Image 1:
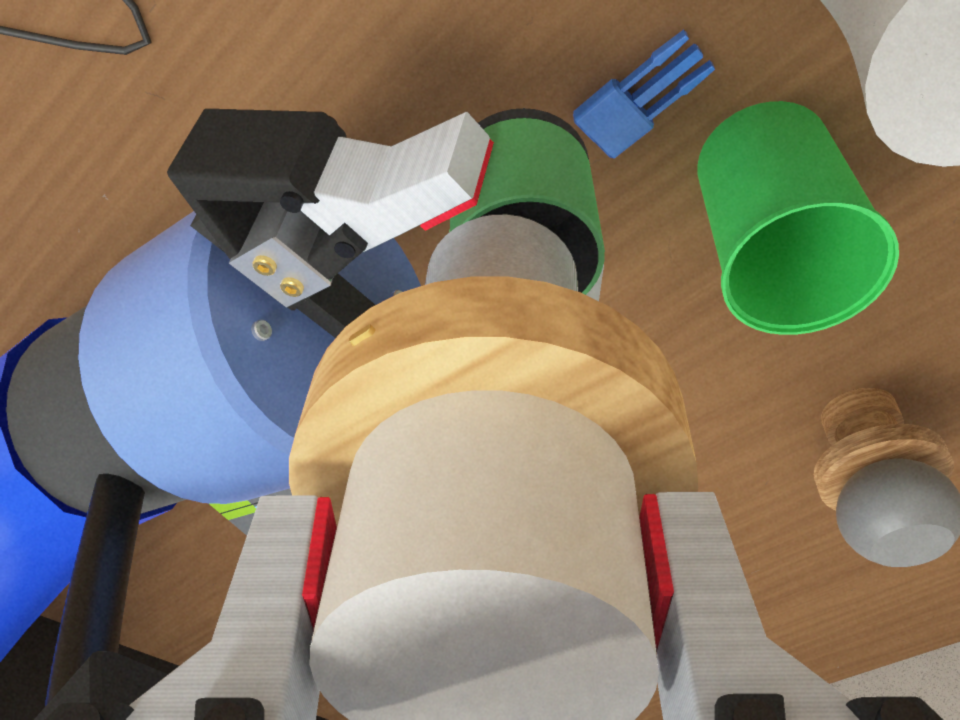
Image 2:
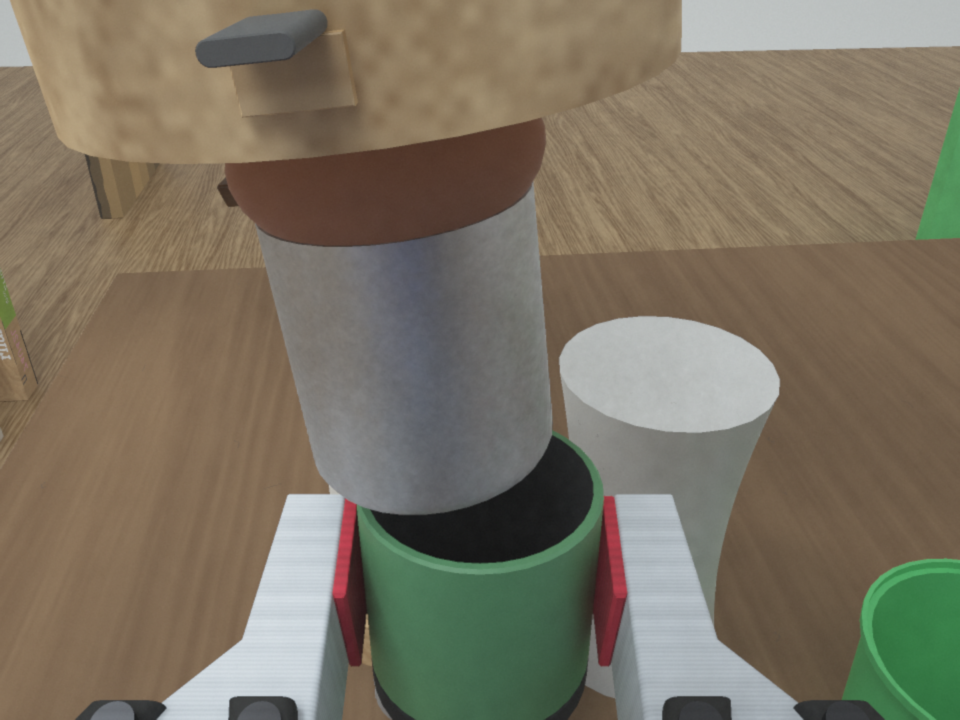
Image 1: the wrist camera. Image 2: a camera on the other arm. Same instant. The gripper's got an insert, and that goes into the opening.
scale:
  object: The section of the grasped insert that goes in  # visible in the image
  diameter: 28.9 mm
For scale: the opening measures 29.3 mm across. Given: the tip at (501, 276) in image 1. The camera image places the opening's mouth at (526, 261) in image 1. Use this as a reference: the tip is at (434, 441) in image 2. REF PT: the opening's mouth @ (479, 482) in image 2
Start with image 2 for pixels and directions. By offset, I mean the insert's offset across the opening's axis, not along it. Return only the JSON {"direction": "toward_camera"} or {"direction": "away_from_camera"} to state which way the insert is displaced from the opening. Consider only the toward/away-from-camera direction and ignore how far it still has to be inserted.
{"direction": "toward_camera"}
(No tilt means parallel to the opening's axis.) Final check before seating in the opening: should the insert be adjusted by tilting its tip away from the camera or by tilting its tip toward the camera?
It should be adjusted by tilting its tip 2° away from the camera.
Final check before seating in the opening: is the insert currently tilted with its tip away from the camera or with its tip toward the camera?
It is tilted with its tip 2° toward the camera.
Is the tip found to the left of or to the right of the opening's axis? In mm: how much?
5.6 mm left
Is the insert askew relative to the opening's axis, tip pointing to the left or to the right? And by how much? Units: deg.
6° right
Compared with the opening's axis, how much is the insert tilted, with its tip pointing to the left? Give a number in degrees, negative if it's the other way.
-6
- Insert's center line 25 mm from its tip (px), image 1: (498, 357)
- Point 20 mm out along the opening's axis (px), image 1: (531, 328)
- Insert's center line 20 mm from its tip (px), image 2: (410, 292)
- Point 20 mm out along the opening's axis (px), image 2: (479, 348)
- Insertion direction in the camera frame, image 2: [0.00, 0.86, 0.51]
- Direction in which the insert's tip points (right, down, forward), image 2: [0.11, 0.87, 0.49]
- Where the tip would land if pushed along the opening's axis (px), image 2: (436, 494)
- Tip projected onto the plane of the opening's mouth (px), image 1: (501, 250)
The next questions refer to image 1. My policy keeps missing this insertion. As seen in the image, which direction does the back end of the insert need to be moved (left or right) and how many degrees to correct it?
Right, 2 degrees
